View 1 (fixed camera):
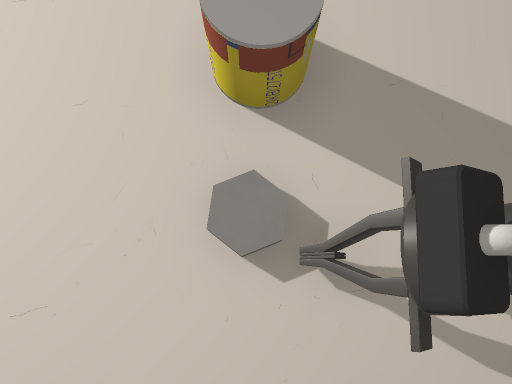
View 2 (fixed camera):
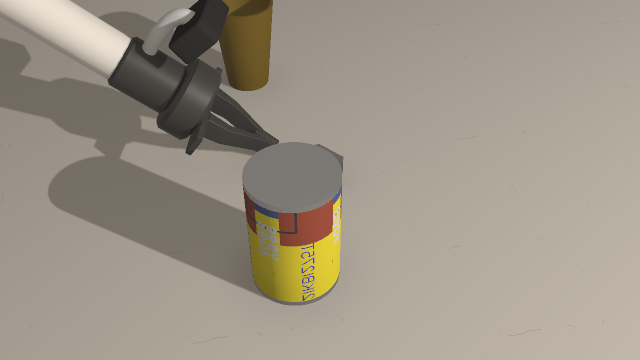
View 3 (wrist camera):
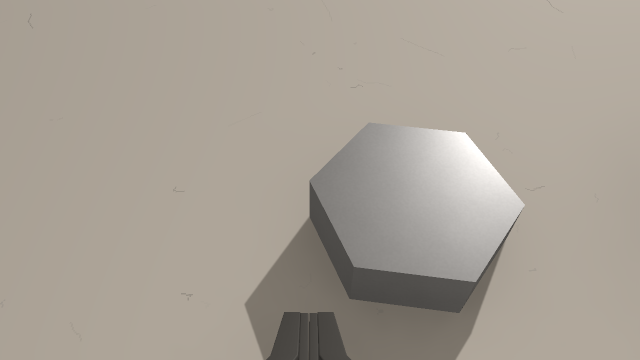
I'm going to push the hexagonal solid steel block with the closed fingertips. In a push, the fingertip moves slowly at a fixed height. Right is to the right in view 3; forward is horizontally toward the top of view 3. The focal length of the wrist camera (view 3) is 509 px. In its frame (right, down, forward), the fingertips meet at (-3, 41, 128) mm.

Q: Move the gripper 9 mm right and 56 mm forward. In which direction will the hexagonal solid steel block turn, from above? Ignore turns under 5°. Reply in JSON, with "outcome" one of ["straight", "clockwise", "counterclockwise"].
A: {"outcome": "clockwise"}
